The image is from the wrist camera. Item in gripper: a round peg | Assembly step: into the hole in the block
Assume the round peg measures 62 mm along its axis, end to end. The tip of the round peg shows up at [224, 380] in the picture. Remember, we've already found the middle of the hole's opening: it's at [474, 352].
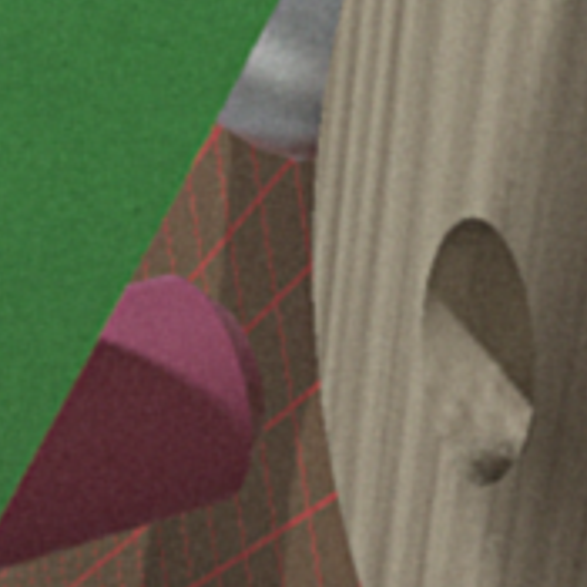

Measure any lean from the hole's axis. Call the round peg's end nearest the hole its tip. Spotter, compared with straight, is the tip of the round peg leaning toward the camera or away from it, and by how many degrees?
Away from the camera, 8°
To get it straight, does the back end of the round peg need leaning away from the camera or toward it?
Away from the camera
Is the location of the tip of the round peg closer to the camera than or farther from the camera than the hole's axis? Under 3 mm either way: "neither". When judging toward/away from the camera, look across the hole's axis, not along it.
neither
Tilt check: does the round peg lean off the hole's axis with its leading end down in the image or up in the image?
Up
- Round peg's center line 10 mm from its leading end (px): [64, 427]
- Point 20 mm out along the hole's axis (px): [134, 389]
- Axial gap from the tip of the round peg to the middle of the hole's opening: 14.7 mm
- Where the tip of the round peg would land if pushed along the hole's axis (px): [473, 353]
